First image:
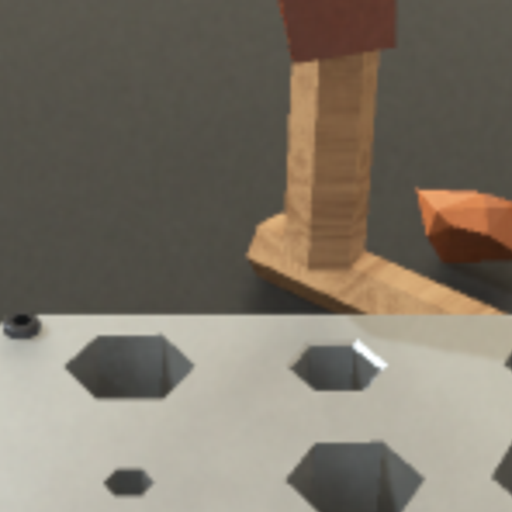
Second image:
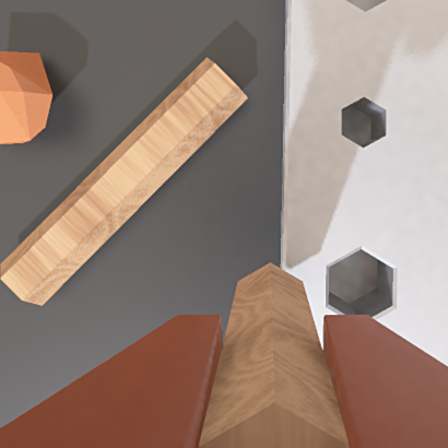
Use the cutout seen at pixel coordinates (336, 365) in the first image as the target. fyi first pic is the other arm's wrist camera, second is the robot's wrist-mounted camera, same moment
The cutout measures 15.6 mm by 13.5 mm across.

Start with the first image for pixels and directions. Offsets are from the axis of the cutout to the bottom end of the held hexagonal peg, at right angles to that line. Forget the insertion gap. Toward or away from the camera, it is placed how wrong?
Too far away from the camera
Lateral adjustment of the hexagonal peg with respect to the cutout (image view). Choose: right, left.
Right
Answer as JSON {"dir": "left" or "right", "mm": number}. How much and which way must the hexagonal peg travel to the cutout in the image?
{"dir": "right", "mm": 3.5}
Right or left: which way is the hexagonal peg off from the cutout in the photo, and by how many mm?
Left, 3.5 mm
